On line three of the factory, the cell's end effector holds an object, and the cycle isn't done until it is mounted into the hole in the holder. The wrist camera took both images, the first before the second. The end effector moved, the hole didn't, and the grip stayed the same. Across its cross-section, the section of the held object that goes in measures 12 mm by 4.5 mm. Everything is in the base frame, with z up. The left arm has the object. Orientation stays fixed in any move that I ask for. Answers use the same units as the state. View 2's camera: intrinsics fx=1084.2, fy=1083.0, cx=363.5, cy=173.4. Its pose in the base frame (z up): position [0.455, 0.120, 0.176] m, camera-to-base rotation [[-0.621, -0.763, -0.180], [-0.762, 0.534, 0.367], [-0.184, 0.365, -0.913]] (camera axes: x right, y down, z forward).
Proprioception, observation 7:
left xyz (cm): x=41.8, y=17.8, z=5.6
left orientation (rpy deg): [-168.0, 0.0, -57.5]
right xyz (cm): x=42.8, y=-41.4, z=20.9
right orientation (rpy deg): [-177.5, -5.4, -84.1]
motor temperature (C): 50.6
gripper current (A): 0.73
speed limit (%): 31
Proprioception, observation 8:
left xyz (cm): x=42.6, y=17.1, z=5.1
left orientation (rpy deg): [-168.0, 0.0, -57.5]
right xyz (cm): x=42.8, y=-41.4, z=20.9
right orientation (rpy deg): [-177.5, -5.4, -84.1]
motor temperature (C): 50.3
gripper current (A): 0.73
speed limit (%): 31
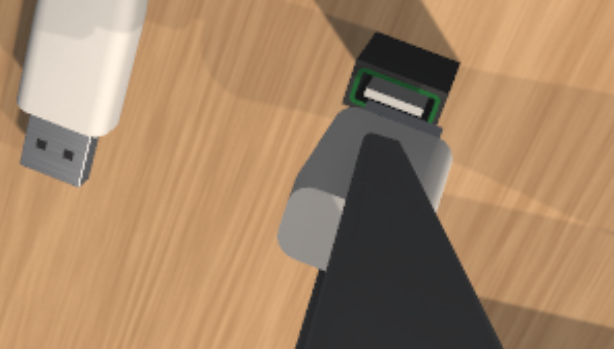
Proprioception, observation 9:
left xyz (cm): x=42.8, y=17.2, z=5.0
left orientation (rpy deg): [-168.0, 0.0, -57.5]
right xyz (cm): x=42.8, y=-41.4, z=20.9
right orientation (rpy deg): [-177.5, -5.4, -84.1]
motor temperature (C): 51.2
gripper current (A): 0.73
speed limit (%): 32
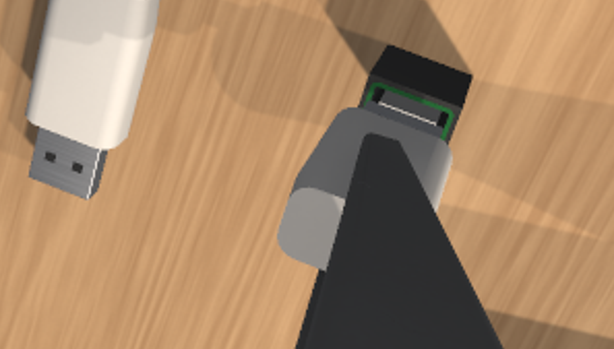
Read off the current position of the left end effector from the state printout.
x=42.8, y=17.2, z=5.0
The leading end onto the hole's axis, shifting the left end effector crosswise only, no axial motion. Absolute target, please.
x=42.8, y=17.2, z=5.0
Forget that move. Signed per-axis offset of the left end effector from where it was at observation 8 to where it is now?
x=0.2, y=0.1, z=-0.1
